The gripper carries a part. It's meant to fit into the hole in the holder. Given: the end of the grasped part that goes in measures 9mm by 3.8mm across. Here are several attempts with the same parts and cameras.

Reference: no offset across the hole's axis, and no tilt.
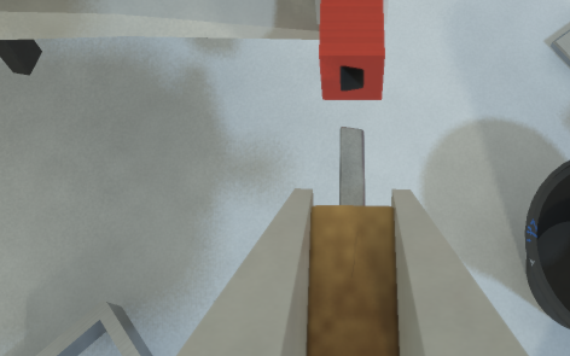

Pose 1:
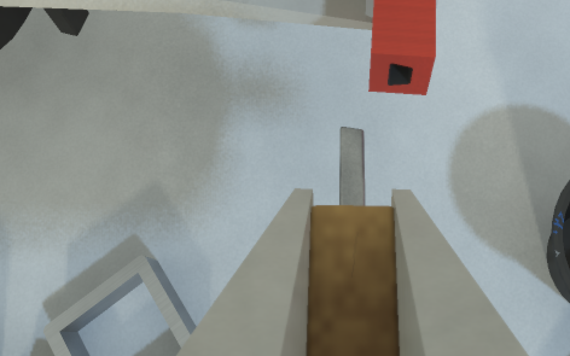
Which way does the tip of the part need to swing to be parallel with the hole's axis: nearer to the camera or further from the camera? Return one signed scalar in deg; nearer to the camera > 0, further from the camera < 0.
4
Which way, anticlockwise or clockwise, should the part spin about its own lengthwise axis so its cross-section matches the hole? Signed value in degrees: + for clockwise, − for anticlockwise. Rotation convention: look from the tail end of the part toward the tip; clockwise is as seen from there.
0
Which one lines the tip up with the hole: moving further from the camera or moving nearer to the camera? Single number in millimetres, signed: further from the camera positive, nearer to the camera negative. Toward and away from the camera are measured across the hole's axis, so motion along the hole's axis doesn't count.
4
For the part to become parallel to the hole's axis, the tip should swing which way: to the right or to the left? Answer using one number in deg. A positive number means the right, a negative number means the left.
4
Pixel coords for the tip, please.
(352, 137)
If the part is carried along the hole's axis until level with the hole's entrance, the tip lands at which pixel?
(357, 63)

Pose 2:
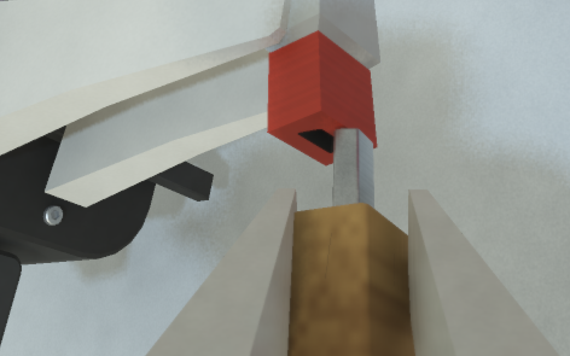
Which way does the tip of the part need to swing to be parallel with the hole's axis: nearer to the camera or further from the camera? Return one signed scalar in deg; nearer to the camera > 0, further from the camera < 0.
-4
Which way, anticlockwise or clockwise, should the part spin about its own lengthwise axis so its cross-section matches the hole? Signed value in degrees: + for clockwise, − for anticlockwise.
-11
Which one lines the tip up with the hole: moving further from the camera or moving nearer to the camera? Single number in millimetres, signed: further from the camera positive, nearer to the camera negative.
1
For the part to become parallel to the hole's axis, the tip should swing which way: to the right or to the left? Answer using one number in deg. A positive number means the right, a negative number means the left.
-3
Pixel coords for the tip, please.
(355, 137)
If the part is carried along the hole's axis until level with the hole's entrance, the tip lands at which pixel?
(355, 135)

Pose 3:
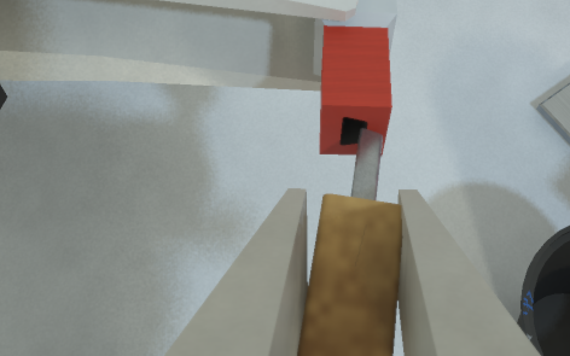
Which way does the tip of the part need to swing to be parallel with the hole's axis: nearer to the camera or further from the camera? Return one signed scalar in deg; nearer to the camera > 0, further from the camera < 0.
1
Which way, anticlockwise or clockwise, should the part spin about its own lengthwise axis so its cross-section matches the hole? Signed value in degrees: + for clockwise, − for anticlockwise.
0
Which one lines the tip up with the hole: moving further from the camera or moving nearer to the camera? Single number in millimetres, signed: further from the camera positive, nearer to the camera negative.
-3
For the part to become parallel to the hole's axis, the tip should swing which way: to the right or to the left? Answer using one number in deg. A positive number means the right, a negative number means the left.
-8
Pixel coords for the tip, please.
(369, 142)
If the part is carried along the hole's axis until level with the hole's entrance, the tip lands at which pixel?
(369, 140)
